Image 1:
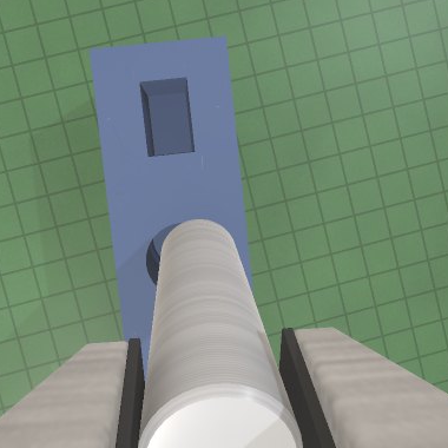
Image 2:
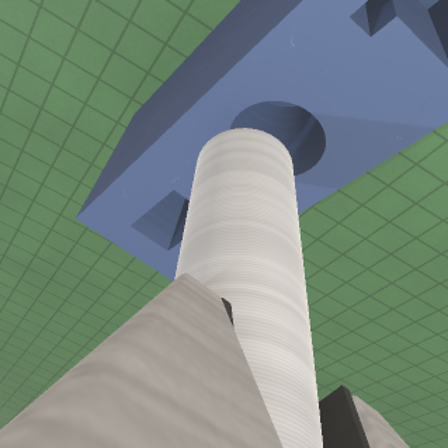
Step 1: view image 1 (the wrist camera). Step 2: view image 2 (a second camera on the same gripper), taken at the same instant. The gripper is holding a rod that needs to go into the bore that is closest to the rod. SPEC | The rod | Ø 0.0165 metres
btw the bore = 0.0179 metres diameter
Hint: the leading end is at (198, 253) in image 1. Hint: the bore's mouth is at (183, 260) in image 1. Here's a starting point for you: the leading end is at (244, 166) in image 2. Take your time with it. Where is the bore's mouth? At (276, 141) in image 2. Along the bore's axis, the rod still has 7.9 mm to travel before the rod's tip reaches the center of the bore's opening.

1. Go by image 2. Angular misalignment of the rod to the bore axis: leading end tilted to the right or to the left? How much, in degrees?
Left, 6°
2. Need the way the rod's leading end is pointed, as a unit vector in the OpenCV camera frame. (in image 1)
[-0.05, -0.19, 0.98]
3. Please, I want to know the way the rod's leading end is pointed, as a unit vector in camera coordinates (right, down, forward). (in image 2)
[0.07, -0.52, 0.85]
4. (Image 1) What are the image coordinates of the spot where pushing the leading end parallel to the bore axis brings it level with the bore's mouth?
(197, 245)
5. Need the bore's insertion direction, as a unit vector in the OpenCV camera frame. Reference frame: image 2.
[0.18, -0.60, 0.78]
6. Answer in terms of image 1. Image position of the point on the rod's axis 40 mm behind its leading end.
(213, 388)
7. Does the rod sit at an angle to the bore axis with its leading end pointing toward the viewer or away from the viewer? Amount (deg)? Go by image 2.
Away, 7°
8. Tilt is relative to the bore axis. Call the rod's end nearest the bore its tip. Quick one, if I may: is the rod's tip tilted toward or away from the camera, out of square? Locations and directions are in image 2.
Away
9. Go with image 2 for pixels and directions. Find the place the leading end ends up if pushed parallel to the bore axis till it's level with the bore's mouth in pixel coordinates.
(250, 138)
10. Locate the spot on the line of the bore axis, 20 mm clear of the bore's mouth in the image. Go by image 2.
(265, 222)
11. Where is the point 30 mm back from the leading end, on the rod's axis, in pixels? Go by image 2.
(238, 312)
